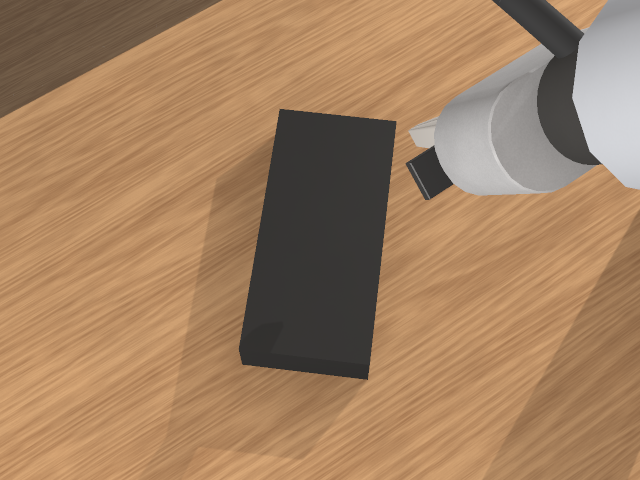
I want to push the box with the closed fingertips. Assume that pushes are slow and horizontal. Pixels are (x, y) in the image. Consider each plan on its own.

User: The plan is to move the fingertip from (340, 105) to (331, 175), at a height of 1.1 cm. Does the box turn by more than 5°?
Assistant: No

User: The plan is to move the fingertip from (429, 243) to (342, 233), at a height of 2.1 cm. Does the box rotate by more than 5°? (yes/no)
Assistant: no

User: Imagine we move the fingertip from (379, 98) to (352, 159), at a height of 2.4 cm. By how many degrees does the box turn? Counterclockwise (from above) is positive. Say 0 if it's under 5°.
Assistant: 0

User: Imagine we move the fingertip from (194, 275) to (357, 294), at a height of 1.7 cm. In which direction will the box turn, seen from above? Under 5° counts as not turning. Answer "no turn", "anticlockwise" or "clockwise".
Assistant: anticlockwise

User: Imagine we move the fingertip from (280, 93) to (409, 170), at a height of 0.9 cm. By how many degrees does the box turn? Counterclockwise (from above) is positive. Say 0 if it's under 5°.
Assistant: -24

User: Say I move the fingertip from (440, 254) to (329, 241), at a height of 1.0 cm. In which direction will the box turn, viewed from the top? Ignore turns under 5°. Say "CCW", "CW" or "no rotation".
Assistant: no rotation

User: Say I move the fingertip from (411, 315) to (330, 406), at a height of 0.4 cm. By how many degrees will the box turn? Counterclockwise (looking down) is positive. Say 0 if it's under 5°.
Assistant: -7

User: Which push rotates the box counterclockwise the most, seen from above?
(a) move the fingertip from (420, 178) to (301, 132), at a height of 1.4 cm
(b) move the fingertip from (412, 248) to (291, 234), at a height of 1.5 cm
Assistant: (a)

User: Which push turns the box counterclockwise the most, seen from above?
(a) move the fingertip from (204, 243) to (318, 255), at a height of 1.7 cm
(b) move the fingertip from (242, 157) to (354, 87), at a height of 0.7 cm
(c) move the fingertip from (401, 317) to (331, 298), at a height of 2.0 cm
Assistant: (a)

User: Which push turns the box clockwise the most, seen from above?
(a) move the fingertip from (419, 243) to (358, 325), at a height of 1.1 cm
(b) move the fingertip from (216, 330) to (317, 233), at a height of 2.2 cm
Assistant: (a)
